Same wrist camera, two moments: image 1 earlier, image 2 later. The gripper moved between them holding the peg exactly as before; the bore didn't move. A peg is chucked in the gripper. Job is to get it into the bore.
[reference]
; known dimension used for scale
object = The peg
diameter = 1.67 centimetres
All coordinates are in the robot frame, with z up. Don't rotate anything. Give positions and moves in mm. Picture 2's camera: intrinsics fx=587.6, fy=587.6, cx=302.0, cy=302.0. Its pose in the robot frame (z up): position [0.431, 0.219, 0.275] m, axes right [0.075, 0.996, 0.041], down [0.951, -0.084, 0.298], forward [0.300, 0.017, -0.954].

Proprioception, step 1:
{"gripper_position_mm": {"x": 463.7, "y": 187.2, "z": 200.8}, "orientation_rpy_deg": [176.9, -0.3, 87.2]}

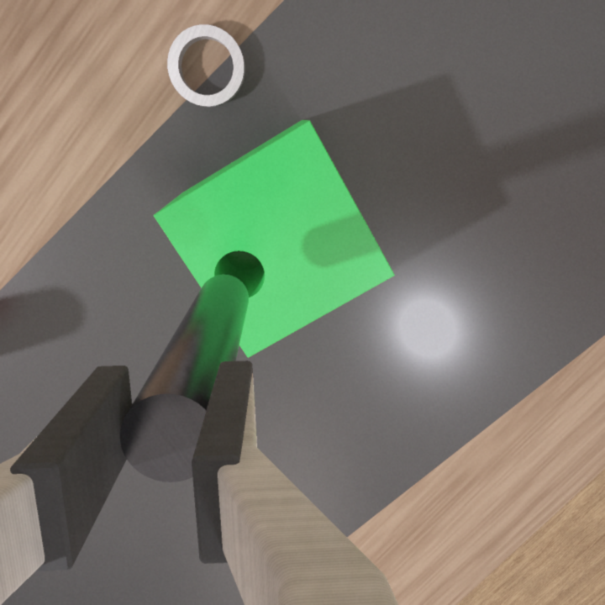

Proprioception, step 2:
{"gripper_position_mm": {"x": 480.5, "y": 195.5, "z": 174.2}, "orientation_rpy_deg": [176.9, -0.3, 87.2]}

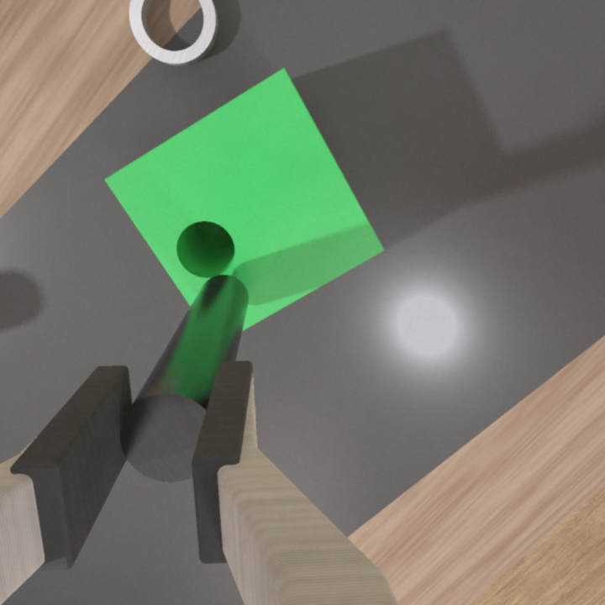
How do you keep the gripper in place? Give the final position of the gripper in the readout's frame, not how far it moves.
{"x": 480.5, "y": 195.5, "z": 174.2}
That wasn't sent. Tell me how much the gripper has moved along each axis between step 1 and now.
{"x": 16.8, "y": 8.3, "z": -26.6}
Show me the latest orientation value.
[176.9, -0.3, 87.2]
